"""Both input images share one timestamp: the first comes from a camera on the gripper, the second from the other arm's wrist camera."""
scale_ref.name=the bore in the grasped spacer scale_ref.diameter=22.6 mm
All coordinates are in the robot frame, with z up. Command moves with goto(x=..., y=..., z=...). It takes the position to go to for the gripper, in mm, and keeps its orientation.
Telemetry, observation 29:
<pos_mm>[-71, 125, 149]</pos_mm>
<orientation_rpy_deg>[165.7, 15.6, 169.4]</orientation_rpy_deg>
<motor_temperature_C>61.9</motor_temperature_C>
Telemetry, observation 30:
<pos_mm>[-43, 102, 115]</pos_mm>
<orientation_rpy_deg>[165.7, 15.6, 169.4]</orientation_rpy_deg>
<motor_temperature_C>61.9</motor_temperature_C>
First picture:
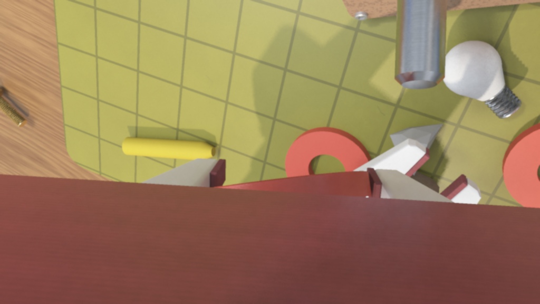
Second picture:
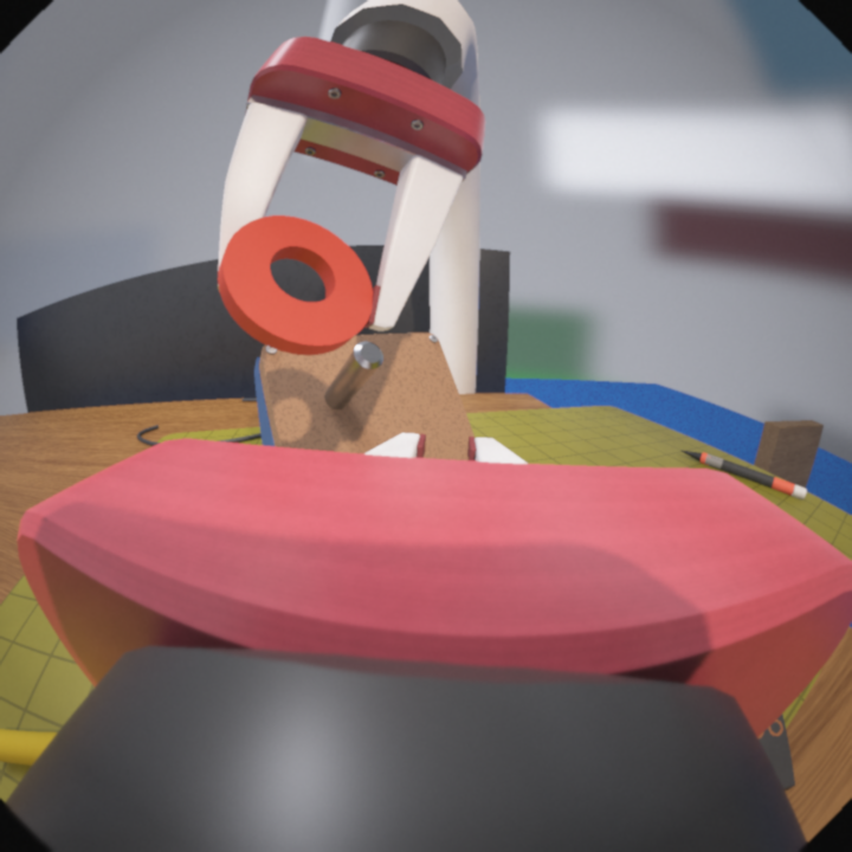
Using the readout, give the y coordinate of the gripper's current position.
102 mm
